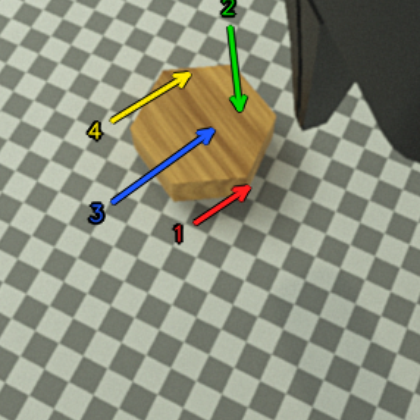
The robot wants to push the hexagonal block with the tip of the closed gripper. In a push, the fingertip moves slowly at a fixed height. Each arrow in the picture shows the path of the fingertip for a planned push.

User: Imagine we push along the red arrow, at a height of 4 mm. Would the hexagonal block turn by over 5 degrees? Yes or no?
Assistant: Yes

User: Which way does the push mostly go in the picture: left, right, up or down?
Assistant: right
